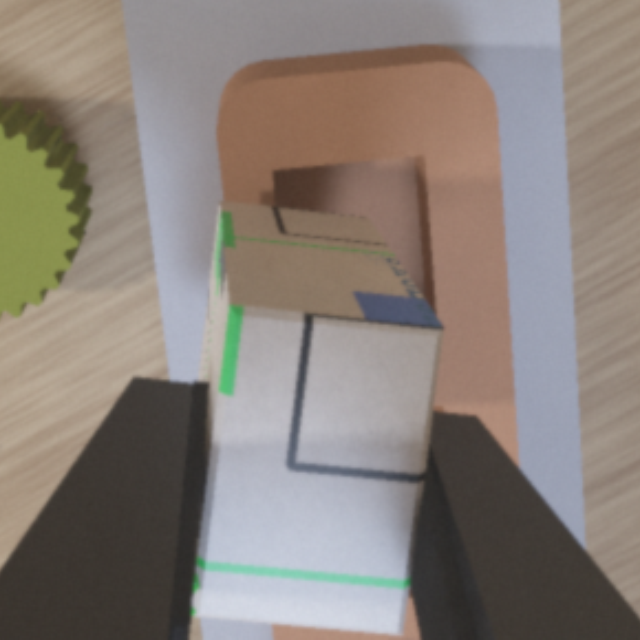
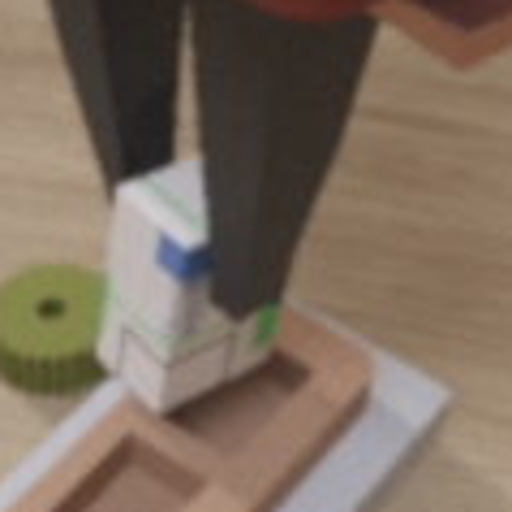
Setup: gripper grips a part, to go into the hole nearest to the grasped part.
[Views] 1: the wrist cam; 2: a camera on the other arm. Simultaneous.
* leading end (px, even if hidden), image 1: (280, 315)
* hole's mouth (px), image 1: (357, 268)
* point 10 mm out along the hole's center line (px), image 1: (363, 295)
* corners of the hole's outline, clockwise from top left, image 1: (271, 170), (424, 155), (440, 362), (293, 375)
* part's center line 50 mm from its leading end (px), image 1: (317, 472)
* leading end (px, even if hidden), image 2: (182, 359)
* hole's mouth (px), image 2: (234, 390)
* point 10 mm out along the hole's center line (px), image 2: (236, 362)
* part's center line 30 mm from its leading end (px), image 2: (201, 263)
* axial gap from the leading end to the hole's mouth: 5.6 mm
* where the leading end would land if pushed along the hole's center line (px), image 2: (181, 374)
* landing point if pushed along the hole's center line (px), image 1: (279, 299)

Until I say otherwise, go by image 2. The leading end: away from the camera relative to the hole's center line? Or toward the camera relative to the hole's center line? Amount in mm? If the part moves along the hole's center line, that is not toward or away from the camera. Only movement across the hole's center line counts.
away, 4.0 mm

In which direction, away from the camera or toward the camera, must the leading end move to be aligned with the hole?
toward

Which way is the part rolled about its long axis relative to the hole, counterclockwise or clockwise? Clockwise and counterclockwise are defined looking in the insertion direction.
clockwise

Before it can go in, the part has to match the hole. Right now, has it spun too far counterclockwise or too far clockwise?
clockwise

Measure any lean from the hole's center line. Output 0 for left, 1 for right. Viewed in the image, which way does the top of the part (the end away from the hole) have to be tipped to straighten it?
0

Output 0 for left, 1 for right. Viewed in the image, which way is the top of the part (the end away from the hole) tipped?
1

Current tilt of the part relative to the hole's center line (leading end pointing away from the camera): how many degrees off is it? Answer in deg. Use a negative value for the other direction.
-3
